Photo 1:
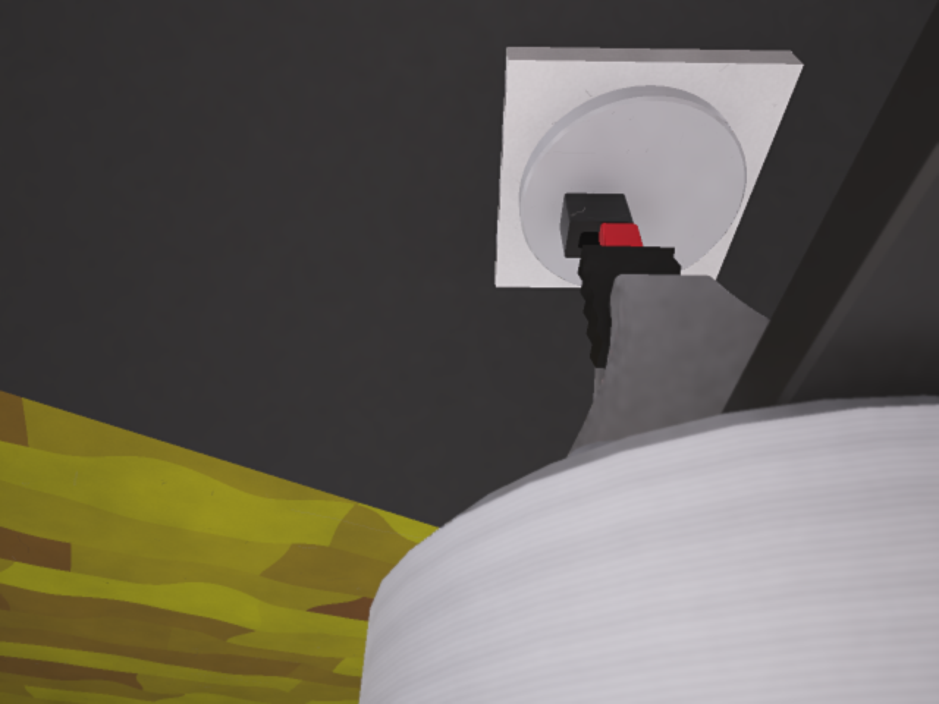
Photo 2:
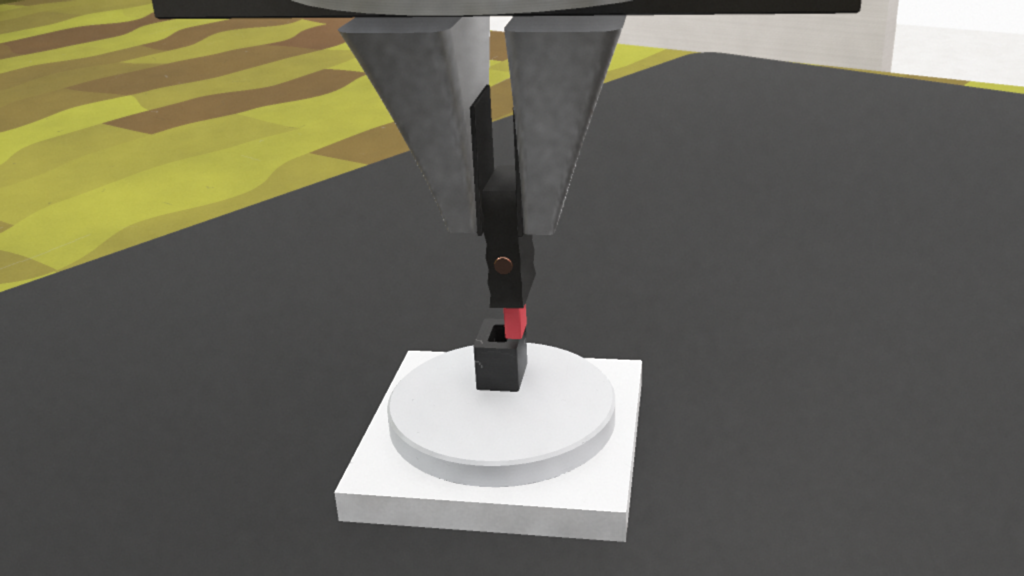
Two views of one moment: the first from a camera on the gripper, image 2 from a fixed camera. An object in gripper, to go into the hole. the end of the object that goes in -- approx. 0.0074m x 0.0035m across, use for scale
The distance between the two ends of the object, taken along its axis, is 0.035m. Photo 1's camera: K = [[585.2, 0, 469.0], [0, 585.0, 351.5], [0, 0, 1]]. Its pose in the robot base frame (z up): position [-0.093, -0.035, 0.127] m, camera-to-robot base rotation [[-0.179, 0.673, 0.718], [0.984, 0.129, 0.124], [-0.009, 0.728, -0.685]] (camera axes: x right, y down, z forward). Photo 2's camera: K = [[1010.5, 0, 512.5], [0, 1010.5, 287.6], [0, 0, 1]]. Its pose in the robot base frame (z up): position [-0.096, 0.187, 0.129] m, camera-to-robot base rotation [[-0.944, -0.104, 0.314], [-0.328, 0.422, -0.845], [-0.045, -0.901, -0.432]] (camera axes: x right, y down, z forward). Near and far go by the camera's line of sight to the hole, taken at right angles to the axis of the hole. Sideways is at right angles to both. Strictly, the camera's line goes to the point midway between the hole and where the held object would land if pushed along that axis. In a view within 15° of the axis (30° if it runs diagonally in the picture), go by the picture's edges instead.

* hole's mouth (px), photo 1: [598, 240]
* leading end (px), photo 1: [617, 230]
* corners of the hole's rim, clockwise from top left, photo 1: [580, 231], [619, 232], [615, 248], [577, 248]
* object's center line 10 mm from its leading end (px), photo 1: [625, 261]
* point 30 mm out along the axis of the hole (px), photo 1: [622, 341]
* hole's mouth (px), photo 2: [500, 333]
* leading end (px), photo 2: [516, 331]
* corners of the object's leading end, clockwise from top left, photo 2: [511, 323], [527, 323], [521, 339], [505, 339]
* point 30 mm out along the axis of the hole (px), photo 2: [492, 205]
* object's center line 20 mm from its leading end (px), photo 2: [510, 245]
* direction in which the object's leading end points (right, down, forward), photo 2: [0.06, 0.91, 0.41]
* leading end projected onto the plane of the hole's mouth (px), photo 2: [516, 340]
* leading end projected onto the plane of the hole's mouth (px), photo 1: [616, 224]
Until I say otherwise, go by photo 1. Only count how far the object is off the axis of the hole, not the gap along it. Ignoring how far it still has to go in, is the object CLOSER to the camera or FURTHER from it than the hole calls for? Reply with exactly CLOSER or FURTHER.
CLOSER
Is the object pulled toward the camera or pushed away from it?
pulled
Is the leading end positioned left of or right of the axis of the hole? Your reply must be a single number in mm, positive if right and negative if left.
4.3
